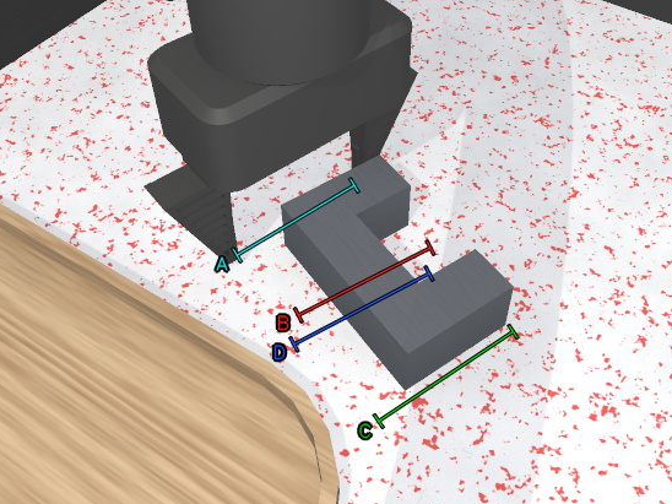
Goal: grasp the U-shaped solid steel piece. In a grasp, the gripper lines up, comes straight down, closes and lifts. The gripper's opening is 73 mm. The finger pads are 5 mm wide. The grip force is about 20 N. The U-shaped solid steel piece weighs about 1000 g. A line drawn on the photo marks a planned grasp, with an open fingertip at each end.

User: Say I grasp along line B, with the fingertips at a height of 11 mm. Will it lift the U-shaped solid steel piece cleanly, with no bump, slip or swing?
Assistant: Yes.
